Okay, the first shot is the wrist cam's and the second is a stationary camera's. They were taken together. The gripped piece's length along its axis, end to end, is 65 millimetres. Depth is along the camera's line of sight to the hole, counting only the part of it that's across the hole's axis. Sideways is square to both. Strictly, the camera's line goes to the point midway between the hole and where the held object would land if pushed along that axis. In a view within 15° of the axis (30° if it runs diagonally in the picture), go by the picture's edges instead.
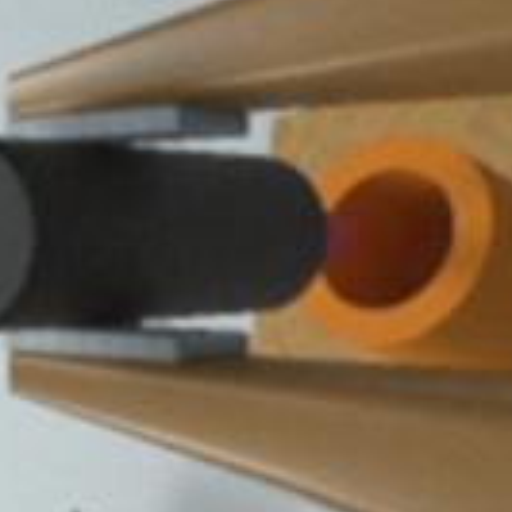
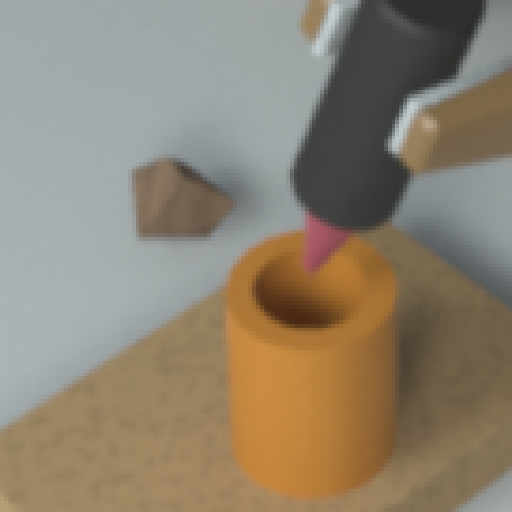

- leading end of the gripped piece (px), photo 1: [349, 233]
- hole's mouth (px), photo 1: [383, 238]
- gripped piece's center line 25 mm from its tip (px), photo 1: [229, 234]
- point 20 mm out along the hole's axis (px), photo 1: [279, 187]
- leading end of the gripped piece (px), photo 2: [311, 266]
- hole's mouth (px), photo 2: [310, 288]
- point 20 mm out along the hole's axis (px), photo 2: [308, 190]
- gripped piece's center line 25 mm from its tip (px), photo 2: [354, 165]
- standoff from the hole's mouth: 5.7 mm
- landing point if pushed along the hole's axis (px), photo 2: [311, 293]
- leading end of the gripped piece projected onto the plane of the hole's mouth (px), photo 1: [377, 247]
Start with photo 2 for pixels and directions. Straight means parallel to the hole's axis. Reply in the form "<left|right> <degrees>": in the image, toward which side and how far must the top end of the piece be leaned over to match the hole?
left 15
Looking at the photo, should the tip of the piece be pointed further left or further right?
It should be pointed further right.
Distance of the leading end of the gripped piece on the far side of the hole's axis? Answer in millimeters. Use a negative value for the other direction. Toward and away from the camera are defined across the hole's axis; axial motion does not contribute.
-1.2
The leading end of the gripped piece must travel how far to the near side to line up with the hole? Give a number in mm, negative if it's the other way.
-1.2
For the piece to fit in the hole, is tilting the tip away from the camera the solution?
No
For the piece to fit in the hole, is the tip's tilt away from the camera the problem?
Yes
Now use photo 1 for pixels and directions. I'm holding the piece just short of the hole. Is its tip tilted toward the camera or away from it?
Away from the camera.
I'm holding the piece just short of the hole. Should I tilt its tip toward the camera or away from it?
Toward the camera.
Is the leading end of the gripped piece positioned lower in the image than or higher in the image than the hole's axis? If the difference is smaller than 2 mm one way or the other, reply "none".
none
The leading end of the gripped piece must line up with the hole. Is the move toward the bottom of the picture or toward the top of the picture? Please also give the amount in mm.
up, 1.2 mm
